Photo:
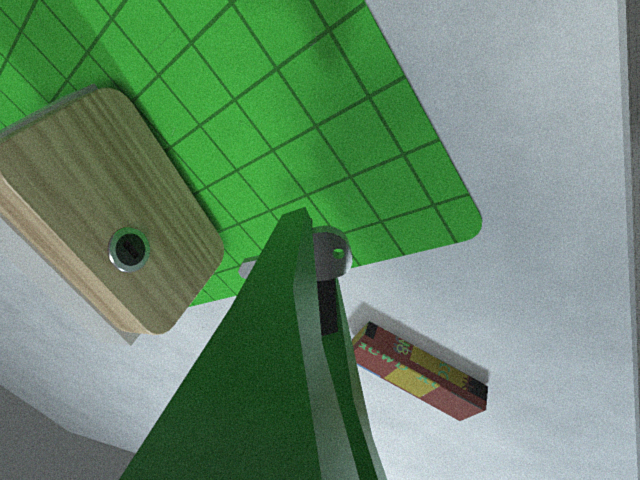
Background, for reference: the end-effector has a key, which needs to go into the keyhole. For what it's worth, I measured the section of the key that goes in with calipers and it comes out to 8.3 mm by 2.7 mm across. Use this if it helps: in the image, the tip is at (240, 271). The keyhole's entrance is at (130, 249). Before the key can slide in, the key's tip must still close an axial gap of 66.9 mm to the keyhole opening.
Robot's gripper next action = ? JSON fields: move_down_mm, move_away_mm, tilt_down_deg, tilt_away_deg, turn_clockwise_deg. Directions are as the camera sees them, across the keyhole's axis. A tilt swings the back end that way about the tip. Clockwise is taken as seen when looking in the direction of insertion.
{"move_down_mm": -10.1, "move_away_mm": 4.8, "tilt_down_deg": 10, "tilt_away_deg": -18, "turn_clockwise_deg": -2}
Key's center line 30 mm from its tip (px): (324, 253)
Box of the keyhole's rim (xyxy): [121, 239, 139, 259]
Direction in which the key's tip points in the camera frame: [-0.95, 0.22, 0.21]
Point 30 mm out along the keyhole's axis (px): (177, 246)
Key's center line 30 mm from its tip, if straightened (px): (315, 271)
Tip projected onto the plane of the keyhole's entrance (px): (121, 273)
